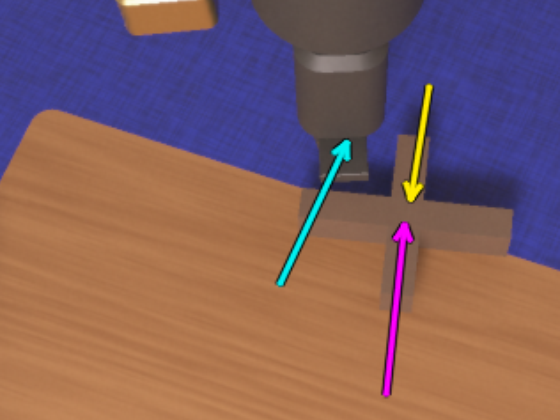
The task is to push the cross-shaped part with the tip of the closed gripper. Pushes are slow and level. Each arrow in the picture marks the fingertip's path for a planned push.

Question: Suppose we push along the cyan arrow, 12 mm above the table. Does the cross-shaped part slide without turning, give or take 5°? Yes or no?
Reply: No
